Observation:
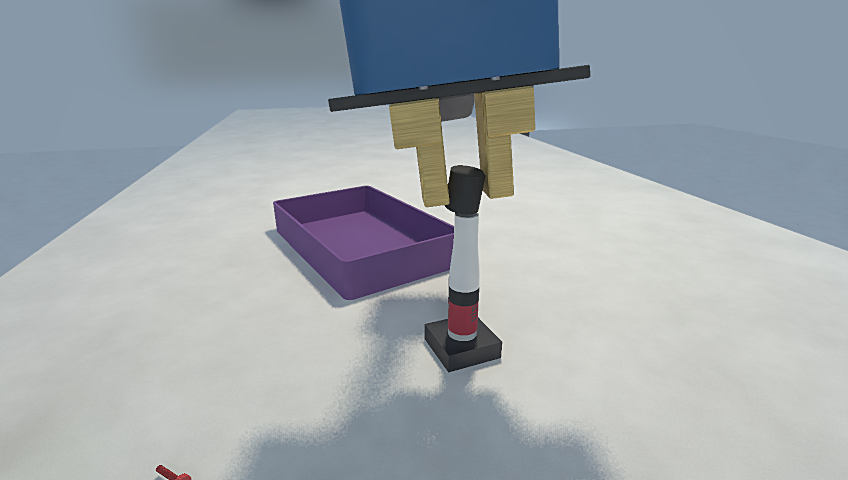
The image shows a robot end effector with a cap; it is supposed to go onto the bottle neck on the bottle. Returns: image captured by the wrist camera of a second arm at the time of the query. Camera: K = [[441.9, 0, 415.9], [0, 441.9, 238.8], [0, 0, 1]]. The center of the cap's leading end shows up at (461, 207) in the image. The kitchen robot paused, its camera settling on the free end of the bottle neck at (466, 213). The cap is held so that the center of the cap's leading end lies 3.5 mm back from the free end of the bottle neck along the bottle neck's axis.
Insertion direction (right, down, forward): [0.01, 0.92, 0.38]
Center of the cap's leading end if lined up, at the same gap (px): (467, 207)
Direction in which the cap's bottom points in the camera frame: [-0.13, 0.88, 0.45]
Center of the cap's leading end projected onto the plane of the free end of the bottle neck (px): (461, 213)
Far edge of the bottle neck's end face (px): (466, 210)
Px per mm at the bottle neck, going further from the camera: 0.6
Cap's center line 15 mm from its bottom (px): (466, 181)
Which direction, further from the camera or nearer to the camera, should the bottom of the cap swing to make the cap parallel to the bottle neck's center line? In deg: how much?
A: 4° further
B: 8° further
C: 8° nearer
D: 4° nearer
D
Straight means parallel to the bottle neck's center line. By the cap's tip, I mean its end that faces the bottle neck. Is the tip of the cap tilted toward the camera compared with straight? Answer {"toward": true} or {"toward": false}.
{"toward": false}
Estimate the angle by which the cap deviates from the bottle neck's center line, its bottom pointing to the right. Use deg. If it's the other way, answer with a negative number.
-8
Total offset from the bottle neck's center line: 3.1 mm
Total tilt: 9°
